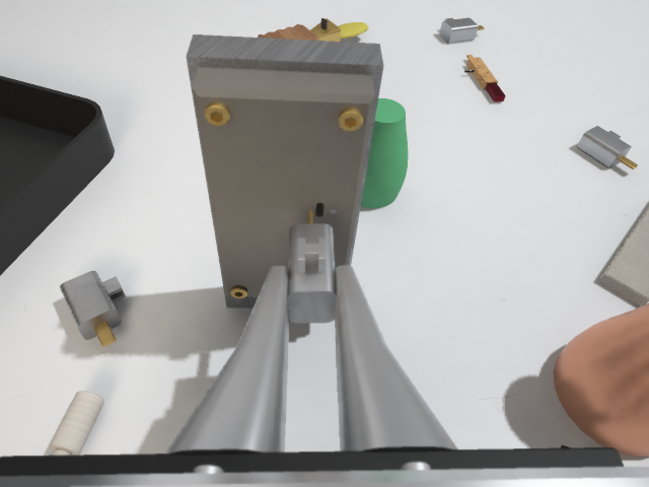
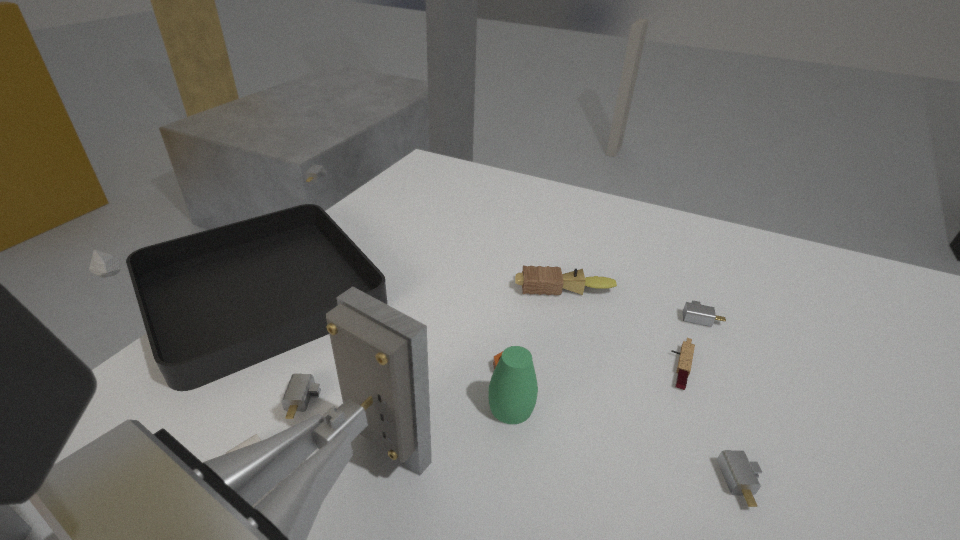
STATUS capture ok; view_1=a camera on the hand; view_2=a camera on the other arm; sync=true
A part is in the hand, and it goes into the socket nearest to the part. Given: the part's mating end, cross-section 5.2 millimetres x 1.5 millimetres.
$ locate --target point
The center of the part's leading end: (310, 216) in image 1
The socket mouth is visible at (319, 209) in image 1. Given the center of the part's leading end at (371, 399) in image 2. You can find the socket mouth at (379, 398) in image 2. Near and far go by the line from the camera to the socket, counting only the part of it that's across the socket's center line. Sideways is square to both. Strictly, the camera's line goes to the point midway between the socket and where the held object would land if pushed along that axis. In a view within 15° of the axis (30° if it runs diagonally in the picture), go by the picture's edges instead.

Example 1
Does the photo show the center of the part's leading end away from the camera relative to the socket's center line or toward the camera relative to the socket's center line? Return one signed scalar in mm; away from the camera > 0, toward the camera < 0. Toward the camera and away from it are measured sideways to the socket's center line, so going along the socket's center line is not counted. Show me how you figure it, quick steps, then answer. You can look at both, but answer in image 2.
Image 2: tip at (371, 399), socket at (379, 398)
Image 1: tip at (310, 216), socket at (319, 209)
Let g be the gap along the axis, d the offset away from image 2's camera, and s the offset downward in image 2
s ≈ -2.3 mm
In image 2 it looks 3.0 mm out along the axis: 0.91 g + 0.42 d = 3.0
In image 1 it looks -2.7 mm across the axis (right is positive): -0.59 d + 0.81 s = -2.7
Solving: g = 2.6 mm, d = 1.4 mm
Answer: 1.4
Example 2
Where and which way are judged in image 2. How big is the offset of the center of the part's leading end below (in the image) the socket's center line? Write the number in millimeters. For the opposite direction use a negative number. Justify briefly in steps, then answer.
Tip at (371, 399), socket at (379, 398)
Gap along the axis ≈ 2.7 mm
Pushed straight in, it lands at (375, 395)
Its miss has a component of 4.7 px up in the image
Scale that way ≈ 2.03 px/mm
Offset = 4.7 / 2.03 = 2.3 mm
Answer: -2.3
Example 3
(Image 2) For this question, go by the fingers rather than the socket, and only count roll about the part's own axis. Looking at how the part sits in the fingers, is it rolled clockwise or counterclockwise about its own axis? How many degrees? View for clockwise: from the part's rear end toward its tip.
0 degrees
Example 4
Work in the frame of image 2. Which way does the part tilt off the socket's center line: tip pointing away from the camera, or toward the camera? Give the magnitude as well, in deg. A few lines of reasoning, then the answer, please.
Tip at (371, 399)
30 mm back along its center line: (324, 443)
If it were straight, that would be at (324, 442)
The difference has a component of 0.1 px toward the camera
At about 0.74 px/mm, that's 0.1 / 0.74 = 0.1 mm
Its rear end leans asin(0.1 / 30) = 0° that way
Answer: 0 degrees
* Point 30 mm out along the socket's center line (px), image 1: (321, 295)
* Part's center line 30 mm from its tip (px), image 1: (312, 304)
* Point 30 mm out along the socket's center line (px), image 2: (333, 441)
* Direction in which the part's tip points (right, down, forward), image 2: [0.56, -0.48, 0.68]
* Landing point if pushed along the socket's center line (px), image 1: (310, 209)
